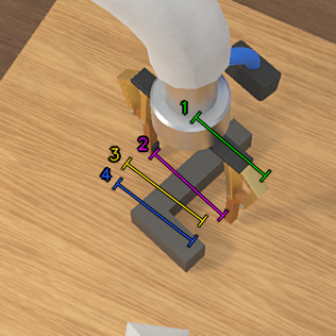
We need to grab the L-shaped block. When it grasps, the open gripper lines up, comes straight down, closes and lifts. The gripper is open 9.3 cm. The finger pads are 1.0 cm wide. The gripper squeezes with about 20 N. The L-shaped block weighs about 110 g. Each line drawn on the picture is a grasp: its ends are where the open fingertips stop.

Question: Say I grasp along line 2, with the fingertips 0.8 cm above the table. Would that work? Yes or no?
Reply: Yes
